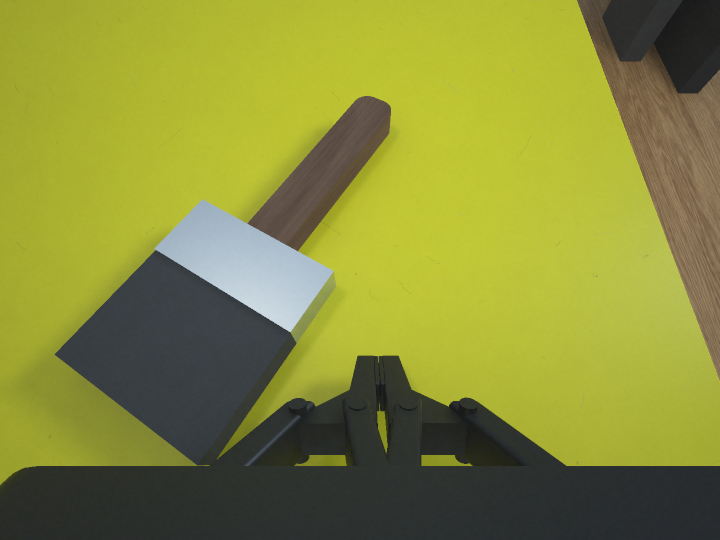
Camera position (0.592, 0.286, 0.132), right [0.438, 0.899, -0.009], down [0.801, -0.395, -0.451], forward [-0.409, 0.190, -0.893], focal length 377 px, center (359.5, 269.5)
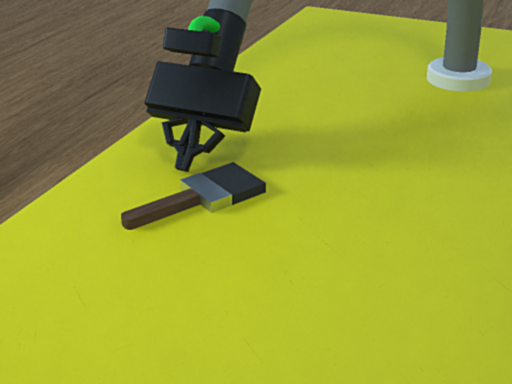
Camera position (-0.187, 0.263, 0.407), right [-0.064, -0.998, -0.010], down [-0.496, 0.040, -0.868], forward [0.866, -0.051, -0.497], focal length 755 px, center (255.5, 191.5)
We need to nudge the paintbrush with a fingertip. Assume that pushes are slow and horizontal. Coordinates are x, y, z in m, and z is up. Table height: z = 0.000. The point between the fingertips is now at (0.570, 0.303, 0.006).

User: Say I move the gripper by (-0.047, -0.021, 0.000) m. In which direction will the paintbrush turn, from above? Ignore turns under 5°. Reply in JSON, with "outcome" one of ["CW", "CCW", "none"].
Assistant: {"outcome": "none"}

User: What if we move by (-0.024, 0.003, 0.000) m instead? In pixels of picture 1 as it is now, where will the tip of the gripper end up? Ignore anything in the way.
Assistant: (354, 302)

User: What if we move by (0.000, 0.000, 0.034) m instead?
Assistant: (383, 339)

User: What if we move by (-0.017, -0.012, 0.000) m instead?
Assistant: (323, 338)
